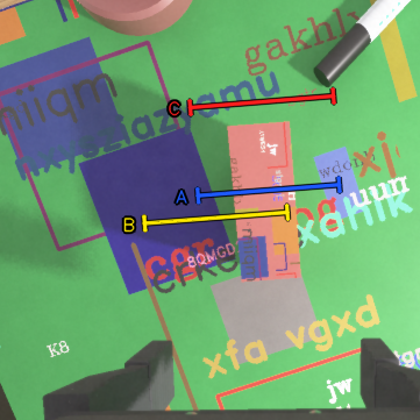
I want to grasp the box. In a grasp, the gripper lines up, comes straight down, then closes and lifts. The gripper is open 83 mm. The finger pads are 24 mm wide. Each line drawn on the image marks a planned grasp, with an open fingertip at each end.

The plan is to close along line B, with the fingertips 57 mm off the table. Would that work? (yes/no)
no
